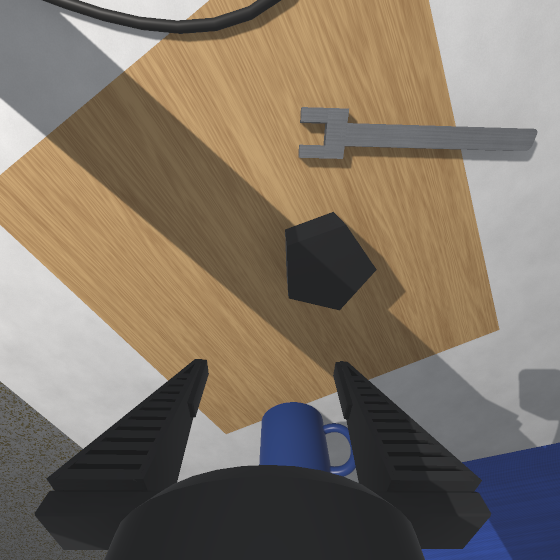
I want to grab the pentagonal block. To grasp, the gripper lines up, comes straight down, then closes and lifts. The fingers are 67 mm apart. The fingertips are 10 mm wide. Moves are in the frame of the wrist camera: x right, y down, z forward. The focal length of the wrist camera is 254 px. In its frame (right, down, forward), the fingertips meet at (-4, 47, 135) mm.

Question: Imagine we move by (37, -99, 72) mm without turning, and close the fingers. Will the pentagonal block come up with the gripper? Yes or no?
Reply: No

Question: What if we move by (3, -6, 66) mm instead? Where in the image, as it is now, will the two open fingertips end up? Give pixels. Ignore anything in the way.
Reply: (235, 330) and (319, 332)

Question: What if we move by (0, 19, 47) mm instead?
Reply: (226, 371) and (320, 372)
